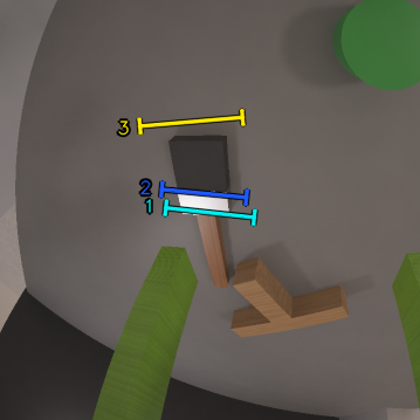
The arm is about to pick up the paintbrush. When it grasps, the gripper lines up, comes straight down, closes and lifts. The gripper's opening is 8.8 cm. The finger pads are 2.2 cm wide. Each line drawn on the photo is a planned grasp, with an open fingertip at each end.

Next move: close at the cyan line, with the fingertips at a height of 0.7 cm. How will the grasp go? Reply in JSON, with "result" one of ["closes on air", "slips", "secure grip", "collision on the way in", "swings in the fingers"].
{"result": "secure grip"}
